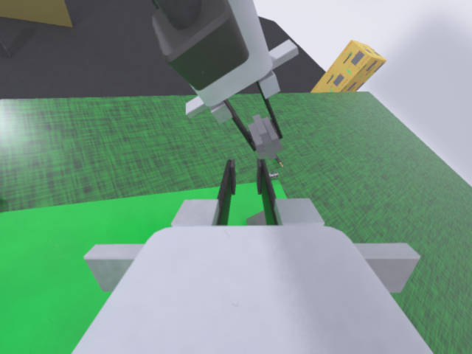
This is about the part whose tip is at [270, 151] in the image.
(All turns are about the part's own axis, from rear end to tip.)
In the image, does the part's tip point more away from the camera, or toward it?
toward
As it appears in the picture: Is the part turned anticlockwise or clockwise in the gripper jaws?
clockwise
